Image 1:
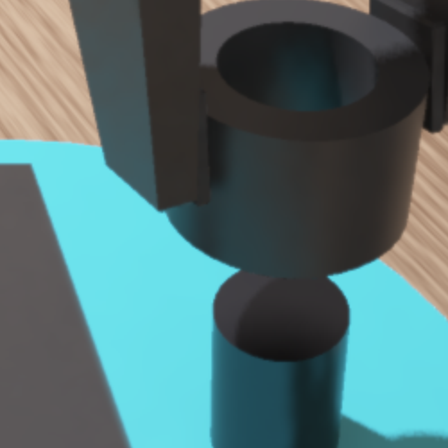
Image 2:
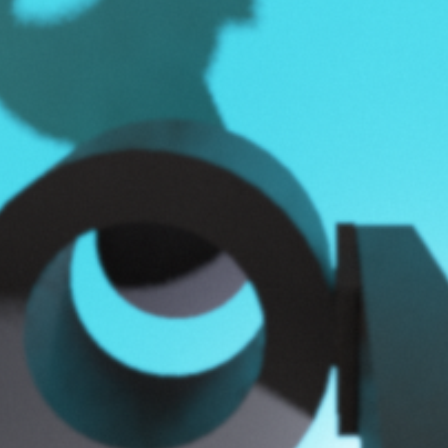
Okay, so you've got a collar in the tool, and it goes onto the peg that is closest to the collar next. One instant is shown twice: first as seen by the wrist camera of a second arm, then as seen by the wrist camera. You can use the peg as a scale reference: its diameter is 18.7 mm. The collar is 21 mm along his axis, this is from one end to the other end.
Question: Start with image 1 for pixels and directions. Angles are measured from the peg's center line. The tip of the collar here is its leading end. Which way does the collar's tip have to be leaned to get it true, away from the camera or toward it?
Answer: Away
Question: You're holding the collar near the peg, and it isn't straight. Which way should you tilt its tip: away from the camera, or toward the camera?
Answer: away
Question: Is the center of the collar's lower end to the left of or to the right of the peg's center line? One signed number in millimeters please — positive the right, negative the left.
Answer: 0
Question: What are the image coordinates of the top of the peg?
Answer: [281, 310]
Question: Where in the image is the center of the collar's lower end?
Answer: [284, 198]
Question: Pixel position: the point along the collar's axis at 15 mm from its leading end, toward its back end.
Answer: [293, 102]
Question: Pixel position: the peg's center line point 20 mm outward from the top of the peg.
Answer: [287, 201]
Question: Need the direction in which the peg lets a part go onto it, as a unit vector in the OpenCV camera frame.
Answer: [0.03, 0.79, 0.61]
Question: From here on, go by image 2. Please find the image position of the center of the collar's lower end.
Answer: [172, 277]
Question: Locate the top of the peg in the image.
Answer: [178, 239]
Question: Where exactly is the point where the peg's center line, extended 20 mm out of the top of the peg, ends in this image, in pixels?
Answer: [169, 273]
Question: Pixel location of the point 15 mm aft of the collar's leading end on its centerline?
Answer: [152, 319]
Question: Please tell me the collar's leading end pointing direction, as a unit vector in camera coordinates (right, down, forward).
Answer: [-0.04, -0.14, 0.99]
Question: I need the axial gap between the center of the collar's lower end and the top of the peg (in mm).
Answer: 20
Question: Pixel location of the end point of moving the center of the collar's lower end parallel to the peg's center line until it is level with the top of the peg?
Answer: [180, 242]
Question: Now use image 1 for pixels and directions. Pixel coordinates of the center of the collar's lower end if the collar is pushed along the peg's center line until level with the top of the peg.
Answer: [278, 309]
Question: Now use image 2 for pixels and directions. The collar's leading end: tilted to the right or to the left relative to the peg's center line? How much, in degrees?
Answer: 4.0° right
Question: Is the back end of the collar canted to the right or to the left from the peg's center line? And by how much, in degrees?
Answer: 4.0° left
